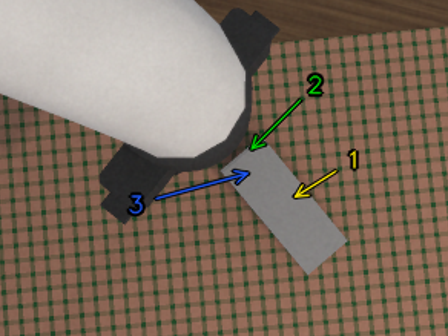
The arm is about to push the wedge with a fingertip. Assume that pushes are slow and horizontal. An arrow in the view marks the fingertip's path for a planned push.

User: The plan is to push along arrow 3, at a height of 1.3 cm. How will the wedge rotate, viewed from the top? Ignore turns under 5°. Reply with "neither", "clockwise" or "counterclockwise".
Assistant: clockwise
